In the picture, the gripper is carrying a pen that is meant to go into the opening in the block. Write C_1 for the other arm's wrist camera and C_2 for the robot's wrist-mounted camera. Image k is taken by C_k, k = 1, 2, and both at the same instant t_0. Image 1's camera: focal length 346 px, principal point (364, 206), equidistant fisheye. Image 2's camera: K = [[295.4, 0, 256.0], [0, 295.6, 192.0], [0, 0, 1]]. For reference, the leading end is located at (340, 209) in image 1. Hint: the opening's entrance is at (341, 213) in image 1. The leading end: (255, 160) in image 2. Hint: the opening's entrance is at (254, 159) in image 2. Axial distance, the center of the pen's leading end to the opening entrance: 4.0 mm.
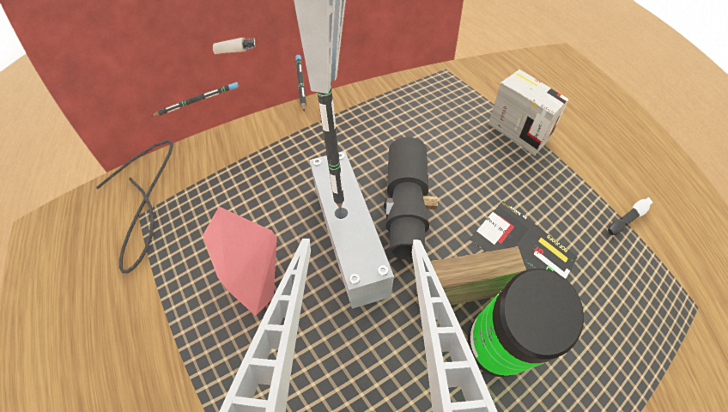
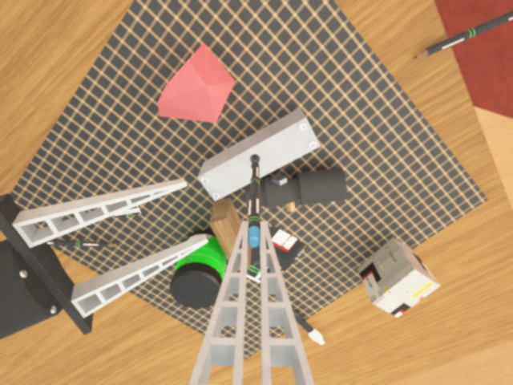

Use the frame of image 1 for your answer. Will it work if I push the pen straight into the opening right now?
Yes. It's lined up and straight, so push it straight in.

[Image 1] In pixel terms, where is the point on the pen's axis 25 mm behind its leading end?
(337, 187)

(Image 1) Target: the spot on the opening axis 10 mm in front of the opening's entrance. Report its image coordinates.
(340, 205)

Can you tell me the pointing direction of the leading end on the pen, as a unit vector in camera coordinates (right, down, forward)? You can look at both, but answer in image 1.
[0.02, 0.57, 0.82]

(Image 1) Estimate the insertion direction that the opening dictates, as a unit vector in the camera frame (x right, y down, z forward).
[0.02, 0.57, 0.82]

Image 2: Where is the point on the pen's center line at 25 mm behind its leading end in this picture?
(255, 171)

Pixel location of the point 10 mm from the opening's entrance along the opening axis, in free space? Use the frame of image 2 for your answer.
(254, 163)

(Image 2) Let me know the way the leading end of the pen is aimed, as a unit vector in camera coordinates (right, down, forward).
[0.00, -0.46, 0.89]

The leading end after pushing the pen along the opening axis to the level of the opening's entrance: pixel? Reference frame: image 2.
(255, 158)

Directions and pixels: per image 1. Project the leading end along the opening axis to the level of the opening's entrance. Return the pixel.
(340, 212)

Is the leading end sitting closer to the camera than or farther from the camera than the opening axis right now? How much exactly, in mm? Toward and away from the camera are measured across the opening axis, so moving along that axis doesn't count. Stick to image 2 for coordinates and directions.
0.3 mm closer
